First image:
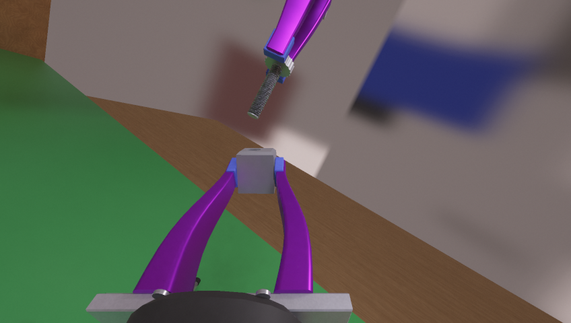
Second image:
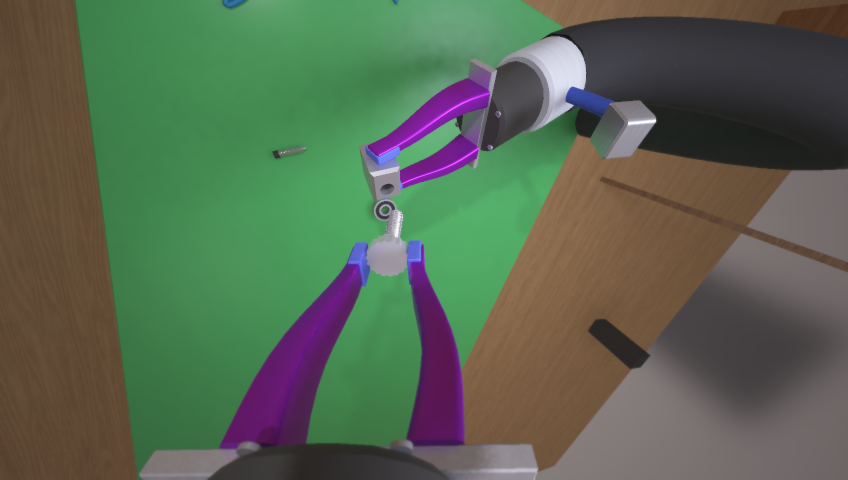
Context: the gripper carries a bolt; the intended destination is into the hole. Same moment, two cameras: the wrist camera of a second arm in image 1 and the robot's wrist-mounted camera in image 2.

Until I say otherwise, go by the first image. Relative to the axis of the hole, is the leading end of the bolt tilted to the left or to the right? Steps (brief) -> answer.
Leading end at (252, 116)
50 mm back along its center line: (279, 64)
If it were straight, that would be at (250, 47)
The difference has a component of 30.0 px to the right
At about 1.27 px/mm, that's 30.0 / 1.27 = 23.6 mm
Its rear end leans asin(23.6 / 50) = 28° that way, so its leading end points to the left
Answer: Left
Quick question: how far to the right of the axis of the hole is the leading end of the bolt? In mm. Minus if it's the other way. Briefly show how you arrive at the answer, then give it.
Leading end at (252, 116), hole at (253, 149)
Gap along the axis ≈ 26.9 mm
Pushed straight in, it lands at (253, 149)
Its miss has a component of 0.3 px to the right
Scale that way ≈ 1.22 px/mm
Offset = 0.3 / 1.22 = 0.2 mm
Answer: +0.2
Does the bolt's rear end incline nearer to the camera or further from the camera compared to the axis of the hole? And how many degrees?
Further, 16°
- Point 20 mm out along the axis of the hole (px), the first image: (252, 125)
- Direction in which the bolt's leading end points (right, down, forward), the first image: [-0.42, 0.90, -0.13]
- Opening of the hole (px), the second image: (387, 189)
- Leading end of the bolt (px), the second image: (396, 215)
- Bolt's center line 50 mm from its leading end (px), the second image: (388, 255)
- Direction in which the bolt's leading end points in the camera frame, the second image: [0.01, -0.52, 0.86]
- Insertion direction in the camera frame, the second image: [-0.35, -0.78, 0.52]
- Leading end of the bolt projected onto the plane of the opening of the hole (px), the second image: (385, 189)
